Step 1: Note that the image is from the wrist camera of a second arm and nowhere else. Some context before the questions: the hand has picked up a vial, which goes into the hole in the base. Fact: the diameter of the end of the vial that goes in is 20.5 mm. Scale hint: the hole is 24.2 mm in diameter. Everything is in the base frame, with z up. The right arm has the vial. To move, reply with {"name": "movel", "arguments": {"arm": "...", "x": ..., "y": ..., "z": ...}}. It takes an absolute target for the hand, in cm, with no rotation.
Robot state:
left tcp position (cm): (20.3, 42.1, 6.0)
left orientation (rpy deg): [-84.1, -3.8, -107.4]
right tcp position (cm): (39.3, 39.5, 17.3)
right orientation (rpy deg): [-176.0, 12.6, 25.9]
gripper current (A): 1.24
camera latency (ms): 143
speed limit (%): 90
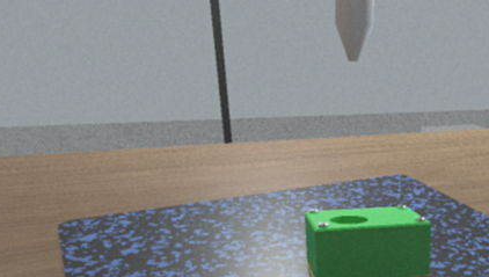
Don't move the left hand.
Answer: {"name": "movel", "arguments": {"arm": "left", "x": 20.3, "y": 42.1, "z": 6.0}}
